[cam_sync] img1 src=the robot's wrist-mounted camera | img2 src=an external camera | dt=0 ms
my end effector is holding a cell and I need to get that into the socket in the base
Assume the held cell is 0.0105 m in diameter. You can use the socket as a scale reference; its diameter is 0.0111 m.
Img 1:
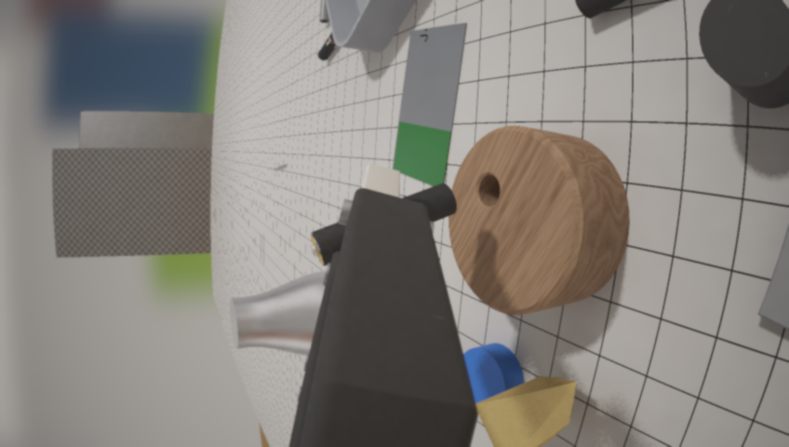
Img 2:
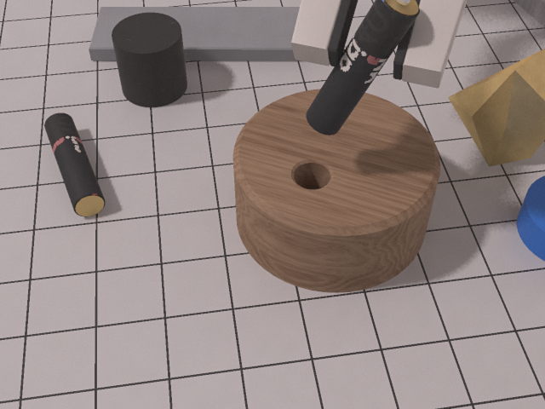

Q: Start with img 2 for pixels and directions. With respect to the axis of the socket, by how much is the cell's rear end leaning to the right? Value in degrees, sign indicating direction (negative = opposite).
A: 22
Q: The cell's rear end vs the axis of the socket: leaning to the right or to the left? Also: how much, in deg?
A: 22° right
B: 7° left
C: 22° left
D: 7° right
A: A
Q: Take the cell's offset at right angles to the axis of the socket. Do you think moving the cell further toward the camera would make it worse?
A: No
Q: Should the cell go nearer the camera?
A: Yes
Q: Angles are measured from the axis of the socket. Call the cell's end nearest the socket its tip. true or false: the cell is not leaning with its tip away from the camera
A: false
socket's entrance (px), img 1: [487, 190]
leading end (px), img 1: [448, 198]
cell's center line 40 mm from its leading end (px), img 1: [329, 244]
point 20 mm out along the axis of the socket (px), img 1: [440, 189]
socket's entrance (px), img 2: [312, 174]
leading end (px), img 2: [322, 121]
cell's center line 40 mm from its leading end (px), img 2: [392, 13]
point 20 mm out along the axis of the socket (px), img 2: [315, 123]
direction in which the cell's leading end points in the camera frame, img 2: [-0.37, 0.56, 0.74]
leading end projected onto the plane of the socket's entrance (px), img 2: [319, 167]
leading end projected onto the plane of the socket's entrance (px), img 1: [491, 198]
